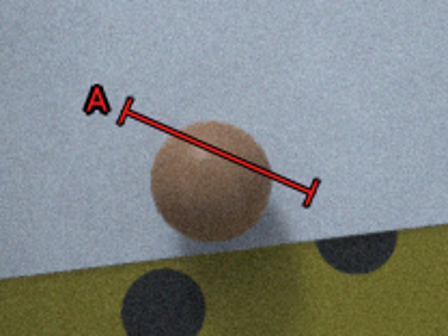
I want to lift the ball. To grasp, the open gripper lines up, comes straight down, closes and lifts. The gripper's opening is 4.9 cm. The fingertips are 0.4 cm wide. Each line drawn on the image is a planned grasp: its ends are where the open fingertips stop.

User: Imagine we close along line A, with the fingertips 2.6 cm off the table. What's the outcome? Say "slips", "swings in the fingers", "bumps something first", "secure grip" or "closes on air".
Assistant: slips
